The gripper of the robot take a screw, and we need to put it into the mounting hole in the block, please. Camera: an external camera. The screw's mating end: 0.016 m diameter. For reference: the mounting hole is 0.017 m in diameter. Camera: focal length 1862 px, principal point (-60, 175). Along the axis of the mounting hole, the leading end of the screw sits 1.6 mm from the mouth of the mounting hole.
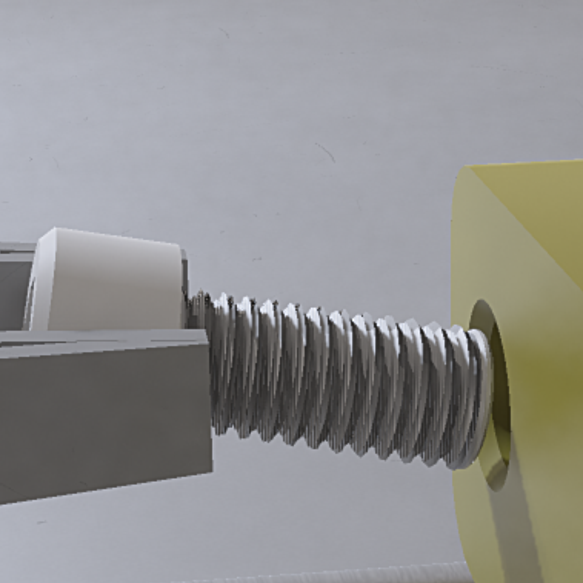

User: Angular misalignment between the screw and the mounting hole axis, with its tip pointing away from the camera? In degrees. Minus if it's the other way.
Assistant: 5
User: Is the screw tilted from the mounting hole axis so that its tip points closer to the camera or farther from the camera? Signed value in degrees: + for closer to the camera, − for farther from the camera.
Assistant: -5
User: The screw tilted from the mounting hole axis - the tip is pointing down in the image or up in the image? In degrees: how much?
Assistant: down, 11°
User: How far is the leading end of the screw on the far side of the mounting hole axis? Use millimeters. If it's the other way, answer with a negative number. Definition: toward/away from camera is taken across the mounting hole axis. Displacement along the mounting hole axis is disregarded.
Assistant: 0.2
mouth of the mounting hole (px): (487, 395)
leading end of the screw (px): (473, 399)
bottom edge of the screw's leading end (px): (466, 466)
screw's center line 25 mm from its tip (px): (246, 367)
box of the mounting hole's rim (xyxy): [470, 317, 506, 473]
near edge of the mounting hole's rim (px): (505, 394)
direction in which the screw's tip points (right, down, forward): [0.99, 0.14, -0.01]
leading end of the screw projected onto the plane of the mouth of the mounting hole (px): (487, 399)
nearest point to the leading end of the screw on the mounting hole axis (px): (473, 395)
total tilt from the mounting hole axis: 12°
